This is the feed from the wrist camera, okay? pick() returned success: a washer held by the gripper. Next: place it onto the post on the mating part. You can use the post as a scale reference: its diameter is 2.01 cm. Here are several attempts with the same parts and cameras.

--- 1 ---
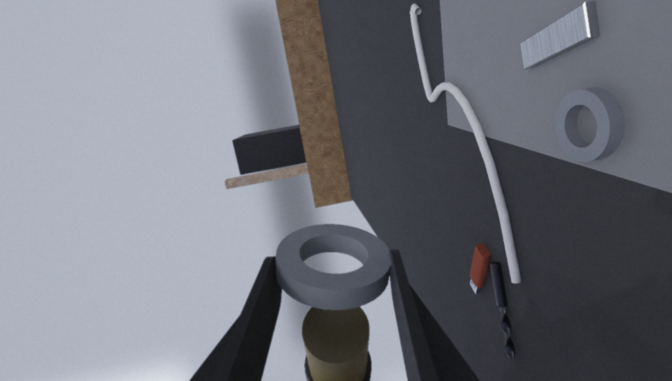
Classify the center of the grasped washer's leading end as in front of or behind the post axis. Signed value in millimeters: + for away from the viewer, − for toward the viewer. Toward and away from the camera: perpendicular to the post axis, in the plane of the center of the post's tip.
14.5
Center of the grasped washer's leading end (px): (332, 271)

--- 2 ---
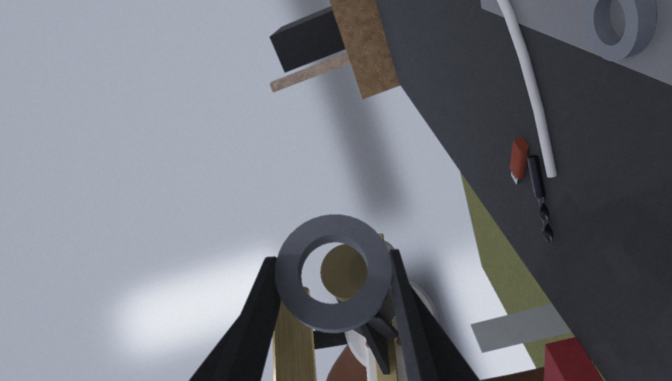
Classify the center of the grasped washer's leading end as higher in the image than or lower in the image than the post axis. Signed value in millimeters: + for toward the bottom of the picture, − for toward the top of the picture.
6.1
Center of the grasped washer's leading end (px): (334, 274)

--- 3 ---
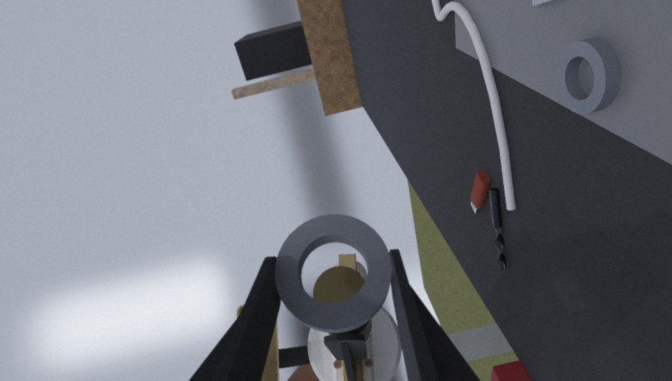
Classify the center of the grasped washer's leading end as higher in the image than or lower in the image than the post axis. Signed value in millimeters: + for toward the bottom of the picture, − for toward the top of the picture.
0.0
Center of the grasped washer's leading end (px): (334, 274)

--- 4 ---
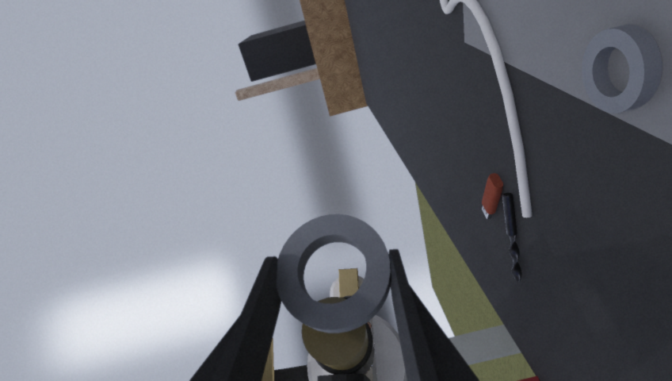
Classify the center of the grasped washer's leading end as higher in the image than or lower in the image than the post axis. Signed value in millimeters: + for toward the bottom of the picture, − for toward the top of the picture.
-15.1
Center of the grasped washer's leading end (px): (335, 274)
